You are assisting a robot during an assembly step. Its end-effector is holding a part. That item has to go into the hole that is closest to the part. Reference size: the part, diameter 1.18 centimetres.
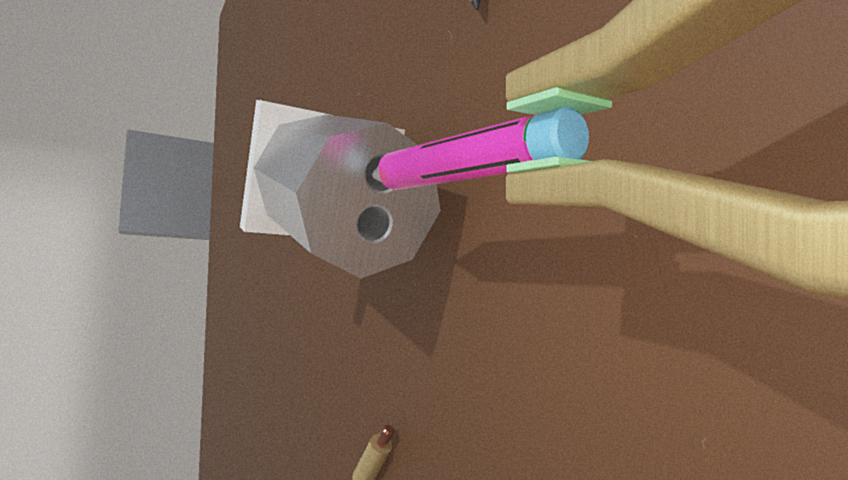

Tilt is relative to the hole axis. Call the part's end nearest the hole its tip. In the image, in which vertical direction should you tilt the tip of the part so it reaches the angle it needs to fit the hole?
Up
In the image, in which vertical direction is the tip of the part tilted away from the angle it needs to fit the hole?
Down
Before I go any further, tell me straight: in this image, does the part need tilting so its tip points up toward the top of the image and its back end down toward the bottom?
Yes
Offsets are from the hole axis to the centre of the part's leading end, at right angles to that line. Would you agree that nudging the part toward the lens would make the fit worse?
Yes
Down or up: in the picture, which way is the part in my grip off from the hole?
down
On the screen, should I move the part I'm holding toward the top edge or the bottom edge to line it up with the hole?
top
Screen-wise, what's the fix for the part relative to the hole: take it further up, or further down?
Take it further up on the screen.
